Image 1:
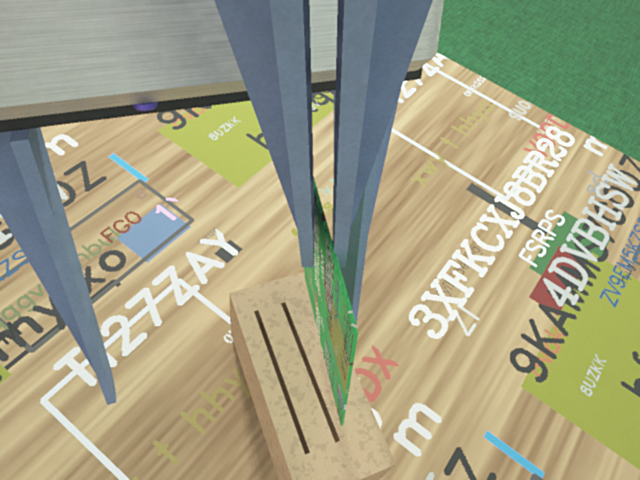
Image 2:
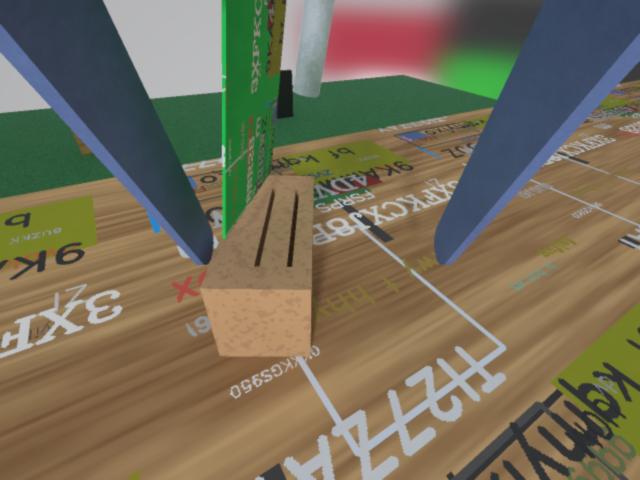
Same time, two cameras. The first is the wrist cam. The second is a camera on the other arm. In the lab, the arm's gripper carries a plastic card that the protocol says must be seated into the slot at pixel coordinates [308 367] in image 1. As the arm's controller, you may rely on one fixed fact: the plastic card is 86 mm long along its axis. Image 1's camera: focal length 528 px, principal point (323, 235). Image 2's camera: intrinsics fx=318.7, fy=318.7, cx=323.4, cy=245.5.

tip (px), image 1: (322, 347)
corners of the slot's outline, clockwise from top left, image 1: (281, 304), (285, 303), (339, 439), (334, 441)
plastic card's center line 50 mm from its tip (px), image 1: (322, 286)
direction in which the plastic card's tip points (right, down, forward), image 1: [0.00, 0.51, 0.86]
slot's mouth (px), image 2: (267, 220)
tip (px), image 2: (251, 199)
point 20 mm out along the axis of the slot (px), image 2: (262, 174)
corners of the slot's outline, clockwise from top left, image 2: (272, 188), (276, 188), (259, 265), (254, 265)
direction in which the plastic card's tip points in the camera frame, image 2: [-0.18, 0.79, 0.58]
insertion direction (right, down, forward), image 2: [-0.03, 0.79, 0.62]
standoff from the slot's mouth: 10.5 mm
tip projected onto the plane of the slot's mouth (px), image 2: (254, 222)
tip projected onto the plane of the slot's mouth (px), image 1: (319, 358)
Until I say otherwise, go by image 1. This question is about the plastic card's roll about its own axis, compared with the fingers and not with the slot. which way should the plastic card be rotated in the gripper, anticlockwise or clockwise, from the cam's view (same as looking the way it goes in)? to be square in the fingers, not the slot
clockwise
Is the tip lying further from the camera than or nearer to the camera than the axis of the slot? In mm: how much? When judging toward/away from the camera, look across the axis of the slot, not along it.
further, 4.3 mm
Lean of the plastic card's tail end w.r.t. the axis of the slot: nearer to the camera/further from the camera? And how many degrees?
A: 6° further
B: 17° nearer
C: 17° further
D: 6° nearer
D
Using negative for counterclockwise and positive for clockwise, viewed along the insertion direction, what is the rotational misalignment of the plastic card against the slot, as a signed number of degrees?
+8°
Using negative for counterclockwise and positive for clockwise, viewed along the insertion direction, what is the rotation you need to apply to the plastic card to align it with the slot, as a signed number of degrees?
-8°
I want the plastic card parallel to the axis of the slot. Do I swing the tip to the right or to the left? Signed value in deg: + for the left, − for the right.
+6
